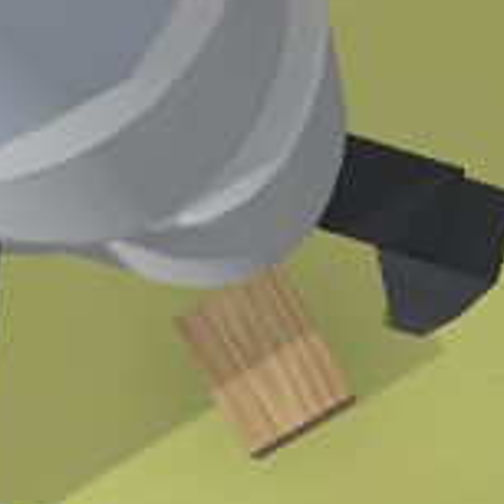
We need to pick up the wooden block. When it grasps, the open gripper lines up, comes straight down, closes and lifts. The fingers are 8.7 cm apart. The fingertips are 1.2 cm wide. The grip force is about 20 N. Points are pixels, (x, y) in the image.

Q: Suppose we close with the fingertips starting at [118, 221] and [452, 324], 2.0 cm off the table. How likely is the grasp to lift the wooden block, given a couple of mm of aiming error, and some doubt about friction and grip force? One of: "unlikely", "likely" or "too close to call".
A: unlikely
